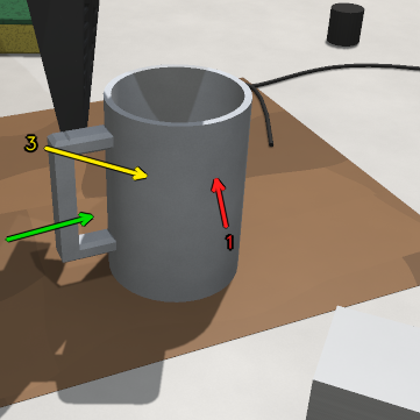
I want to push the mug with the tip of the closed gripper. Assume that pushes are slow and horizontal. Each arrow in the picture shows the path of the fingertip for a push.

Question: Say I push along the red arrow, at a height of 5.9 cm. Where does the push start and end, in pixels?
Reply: From (225, 226) to (216, 180)

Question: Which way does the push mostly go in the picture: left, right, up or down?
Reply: up

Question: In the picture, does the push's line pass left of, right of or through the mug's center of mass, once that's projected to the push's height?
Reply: Right of it

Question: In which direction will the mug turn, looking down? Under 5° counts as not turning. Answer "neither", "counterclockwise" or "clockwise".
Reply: counterclockwise
